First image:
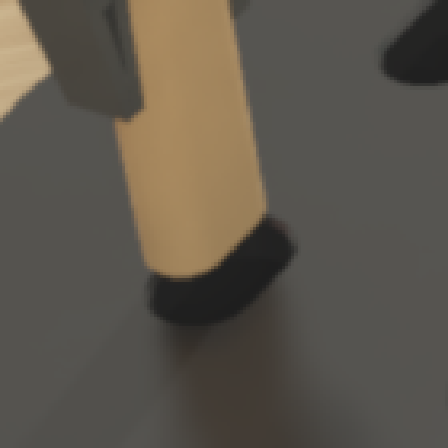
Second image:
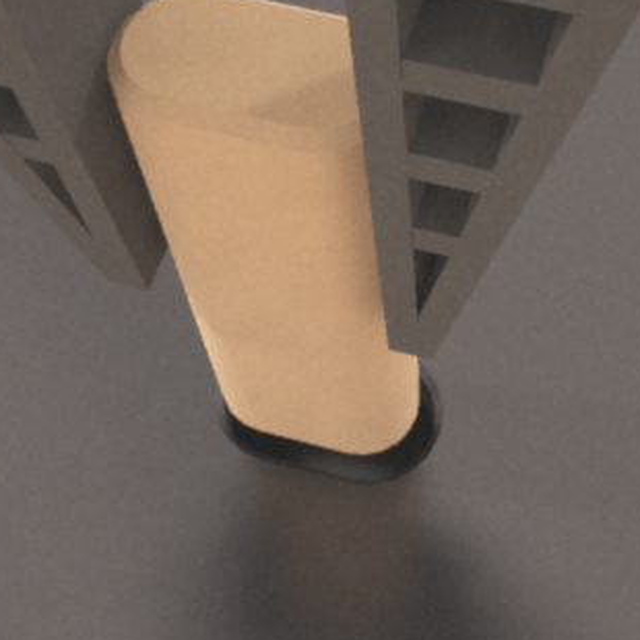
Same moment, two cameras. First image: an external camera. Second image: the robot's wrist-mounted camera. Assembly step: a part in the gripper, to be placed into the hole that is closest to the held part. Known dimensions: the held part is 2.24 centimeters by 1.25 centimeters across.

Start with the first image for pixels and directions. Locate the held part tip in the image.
(205, 235)
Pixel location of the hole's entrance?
(221, 269)
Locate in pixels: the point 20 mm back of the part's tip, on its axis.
(184, 127)
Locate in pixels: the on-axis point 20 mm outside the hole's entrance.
(199, 161)
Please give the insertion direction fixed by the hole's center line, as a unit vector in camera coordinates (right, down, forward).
[0.06, 0.67, 0.74]
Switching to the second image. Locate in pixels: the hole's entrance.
(328, 402)
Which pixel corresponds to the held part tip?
(321, 394)
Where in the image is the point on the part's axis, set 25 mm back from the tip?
(300, 289)
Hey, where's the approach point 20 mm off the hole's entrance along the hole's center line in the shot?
(314, 326)
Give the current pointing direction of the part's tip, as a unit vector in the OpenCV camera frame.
[0.00, 0.52, 0.85]
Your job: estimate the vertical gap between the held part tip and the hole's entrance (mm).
6 mm
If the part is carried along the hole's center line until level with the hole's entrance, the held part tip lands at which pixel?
(325, 414)
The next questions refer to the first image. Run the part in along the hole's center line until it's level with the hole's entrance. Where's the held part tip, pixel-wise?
(212, 266)
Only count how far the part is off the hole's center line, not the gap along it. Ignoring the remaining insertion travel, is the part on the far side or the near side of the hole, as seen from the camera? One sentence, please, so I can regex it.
It is on the far side.
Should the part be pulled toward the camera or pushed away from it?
pulled
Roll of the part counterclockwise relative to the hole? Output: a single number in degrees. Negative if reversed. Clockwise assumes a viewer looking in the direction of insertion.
0
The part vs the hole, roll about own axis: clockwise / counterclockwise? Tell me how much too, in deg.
0 degrees
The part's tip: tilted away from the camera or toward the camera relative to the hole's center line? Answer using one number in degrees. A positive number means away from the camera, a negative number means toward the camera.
0
